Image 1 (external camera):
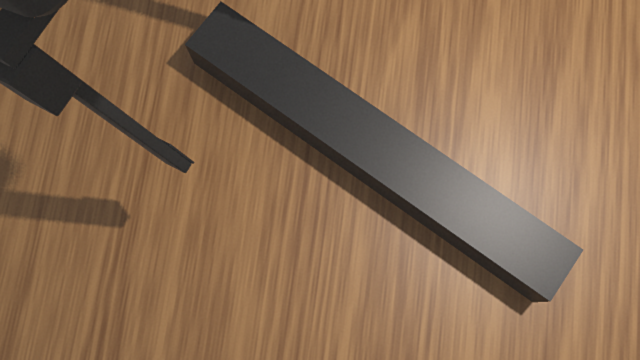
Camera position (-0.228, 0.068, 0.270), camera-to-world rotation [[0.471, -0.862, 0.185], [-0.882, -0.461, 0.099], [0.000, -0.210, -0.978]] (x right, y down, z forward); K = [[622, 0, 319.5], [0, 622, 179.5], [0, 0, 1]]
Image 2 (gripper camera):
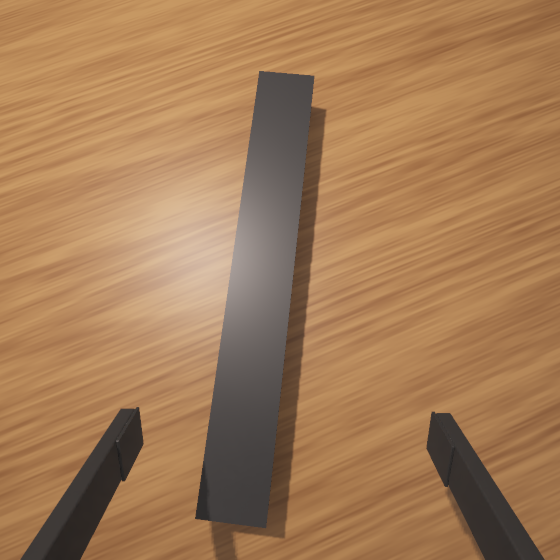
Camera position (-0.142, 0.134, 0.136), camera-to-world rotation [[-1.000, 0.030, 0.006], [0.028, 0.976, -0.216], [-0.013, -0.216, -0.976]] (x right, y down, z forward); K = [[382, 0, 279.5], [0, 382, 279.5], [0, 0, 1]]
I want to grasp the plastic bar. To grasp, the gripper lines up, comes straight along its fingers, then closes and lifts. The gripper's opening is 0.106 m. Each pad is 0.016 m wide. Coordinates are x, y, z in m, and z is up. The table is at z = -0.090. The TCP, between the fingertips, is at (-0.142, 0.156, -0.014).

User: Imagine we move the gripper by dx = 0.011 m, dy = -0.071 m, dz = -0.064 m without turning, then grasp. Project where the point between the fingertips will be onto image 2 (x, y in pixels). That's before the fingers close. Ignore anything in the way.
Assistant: (262, 279)

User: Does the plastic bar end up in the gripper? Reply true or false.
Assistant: true

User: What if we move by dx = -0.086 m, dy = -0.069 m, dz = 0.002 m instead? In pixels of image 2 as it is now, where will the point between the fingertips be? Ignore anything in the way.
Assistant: (494, 239)

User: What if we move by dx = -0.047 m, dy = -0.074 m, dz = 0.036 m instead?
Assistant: (423, 194)
